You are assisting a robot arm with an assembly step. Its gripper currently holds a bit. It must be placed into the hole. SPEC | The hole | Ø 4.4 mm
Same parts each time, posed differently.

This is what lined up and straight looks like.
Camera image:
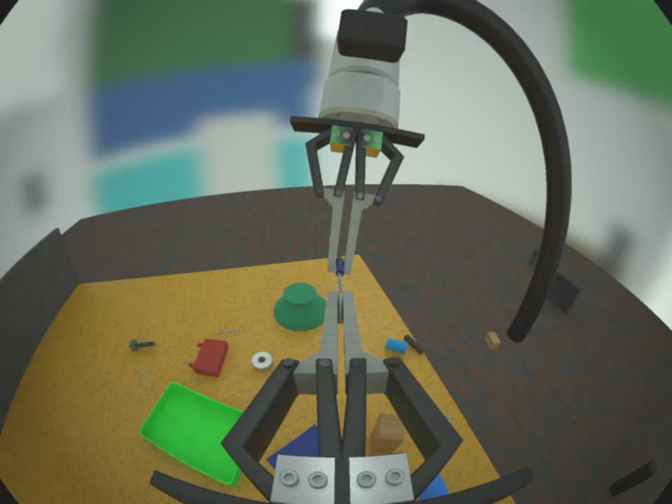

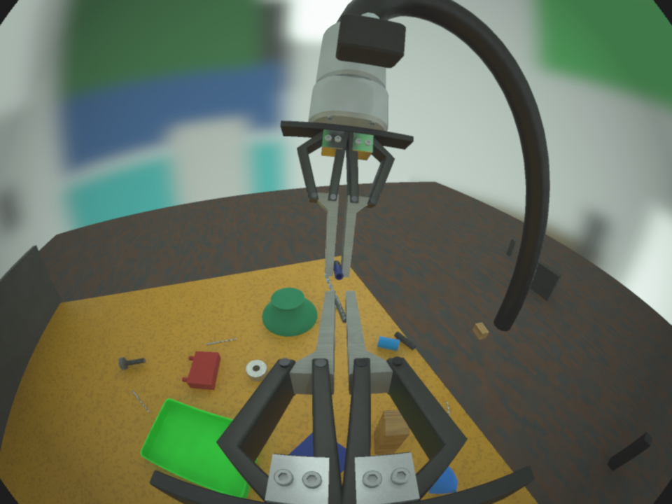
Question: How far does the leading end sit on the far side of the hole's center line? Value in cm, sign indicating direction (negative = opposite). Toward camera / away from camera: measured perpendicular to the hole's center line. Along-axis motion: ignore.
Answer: -0.40
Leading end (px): (326, 274)
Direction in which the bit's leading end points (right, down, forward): [-0.21, -0.35, 0.91]
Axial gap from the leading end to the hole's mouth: 0.03 cm

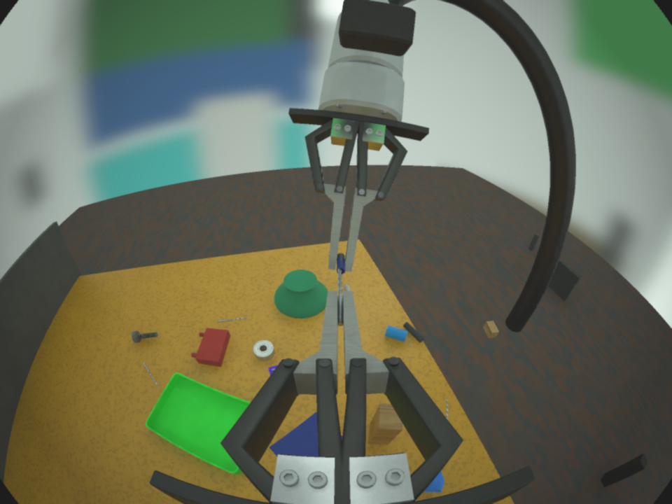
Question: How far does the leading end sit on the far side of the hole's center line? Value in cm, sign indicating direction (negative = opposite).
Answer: -0.10
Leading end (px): (340, 269)
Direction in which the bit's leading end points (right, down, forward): [0.01, -0.45, 0.89]
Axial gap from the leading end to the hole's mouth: 0.02 cm

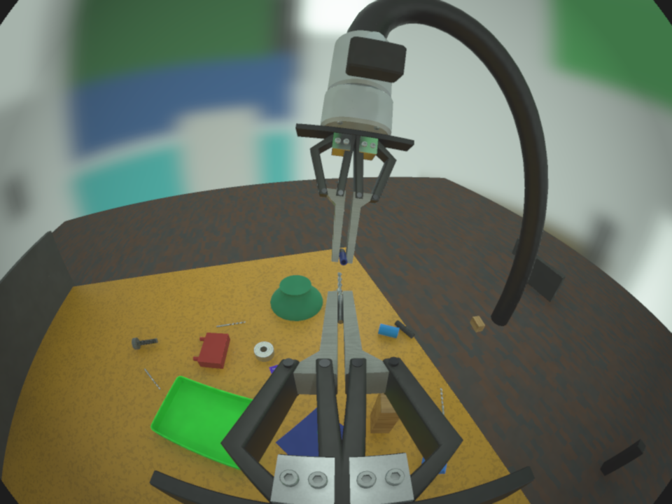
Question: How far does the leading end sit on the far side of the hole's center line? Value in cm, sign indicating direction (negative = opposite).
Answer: -0.66
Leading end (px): (339, 273)
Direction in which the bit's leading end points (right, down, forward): [0.01, -0.37, 0.93]
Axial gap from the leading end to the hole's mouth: 3.10 cm

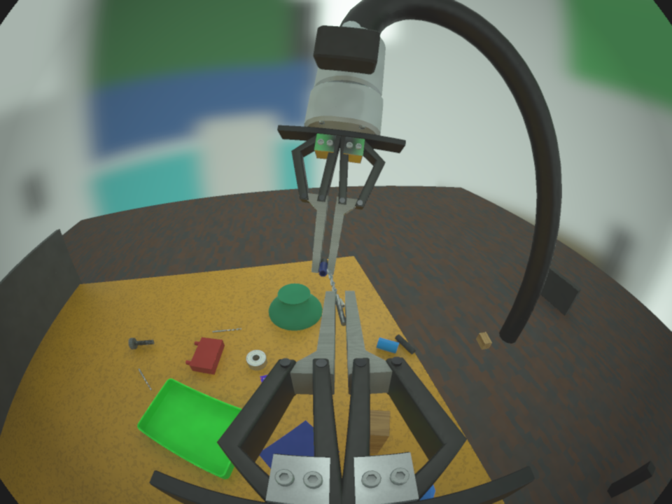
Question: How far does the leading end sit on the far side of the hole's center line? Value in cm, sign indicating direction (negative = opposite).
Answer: -0.95
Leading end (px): (329, 269)
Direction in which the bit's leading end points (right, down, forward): [-0.16, -0.45, 0.88]
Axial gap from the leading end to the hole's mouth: 1.17 cm

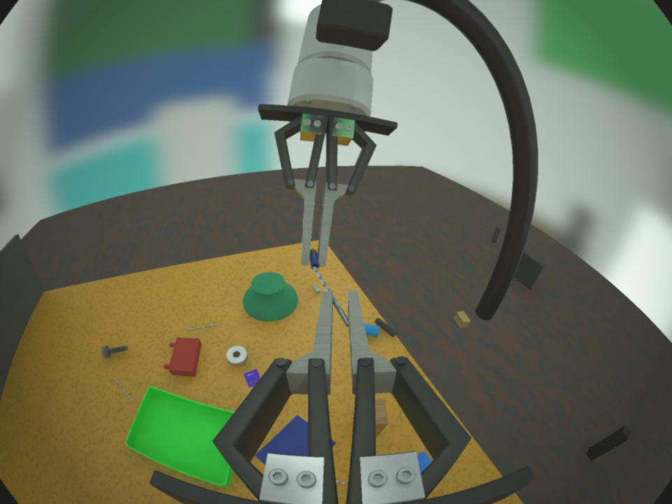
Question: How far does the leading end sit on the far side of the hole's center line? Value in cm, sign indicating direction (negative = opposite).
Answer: -0.01
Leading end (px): (315, 267)
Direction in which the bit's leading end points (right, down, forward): [-0.38, -0.50, 0.78]
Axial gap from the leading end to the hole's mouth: 0.23 cm

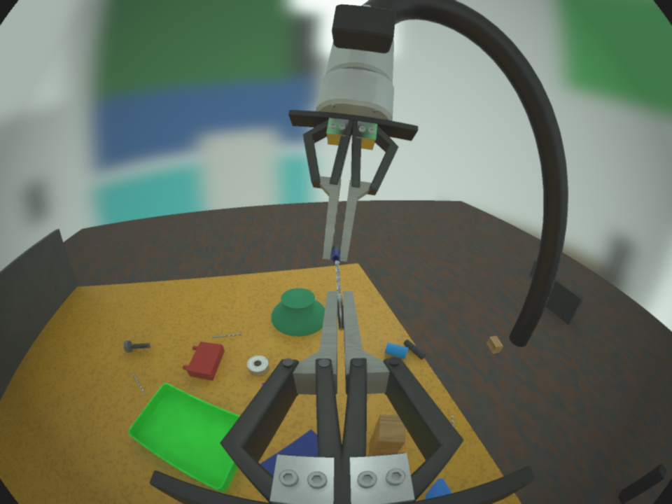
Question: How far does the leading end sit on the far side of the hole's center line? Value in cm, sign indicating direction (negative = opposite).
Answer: +0.10
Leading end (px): (337, 261)
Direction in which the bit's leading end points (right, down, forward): [-0.03, -0.62, 0.79]
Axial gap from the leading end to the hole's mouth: 0.39 cm

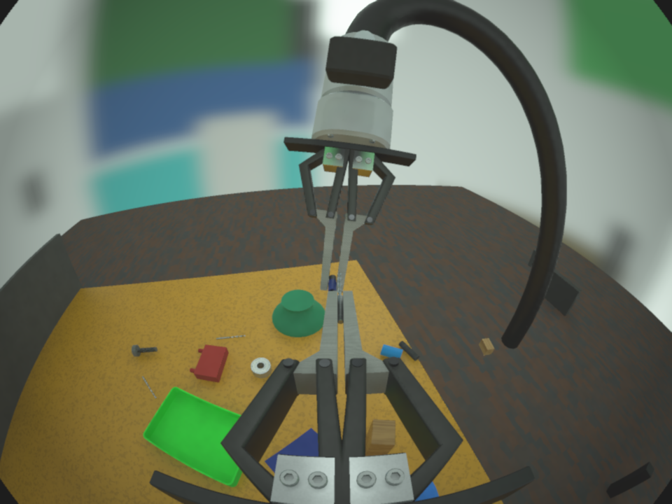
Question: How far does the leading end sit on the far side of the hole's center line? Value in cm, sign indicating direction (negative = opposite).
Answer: -1.84
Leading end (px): (339, 273)
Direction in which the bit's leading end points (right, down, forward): [0.01, -0.37, 0.93]
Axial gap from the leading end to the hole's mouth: 0.30 cm
